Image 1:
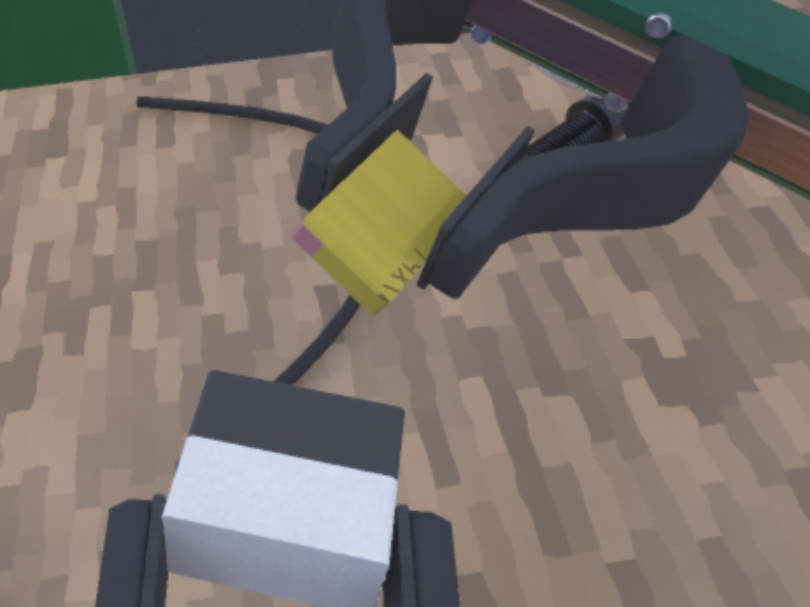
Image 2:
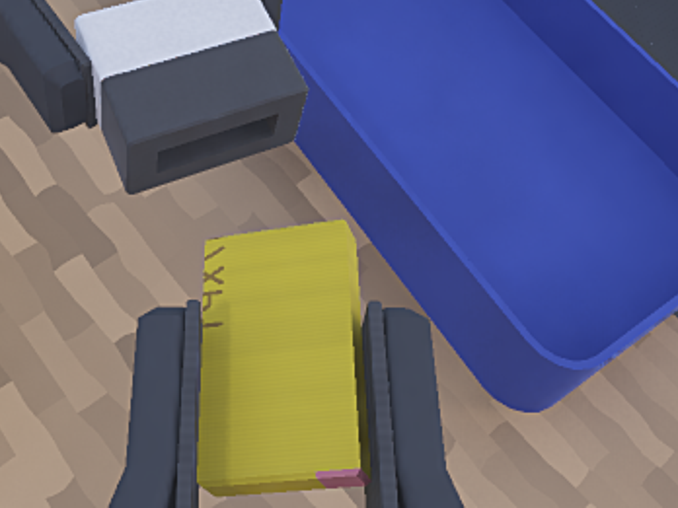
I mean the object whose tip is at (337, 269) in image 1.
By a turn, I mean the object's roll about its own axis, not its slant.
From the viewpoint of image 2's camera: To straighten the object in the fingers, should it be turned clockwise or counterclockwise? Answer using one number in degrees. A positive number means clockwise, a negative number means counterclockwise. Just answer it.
18
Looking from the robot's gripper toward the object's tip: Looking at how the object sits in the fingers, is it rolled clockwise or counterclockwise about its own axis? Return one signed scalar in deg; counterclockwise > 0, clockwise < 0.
18
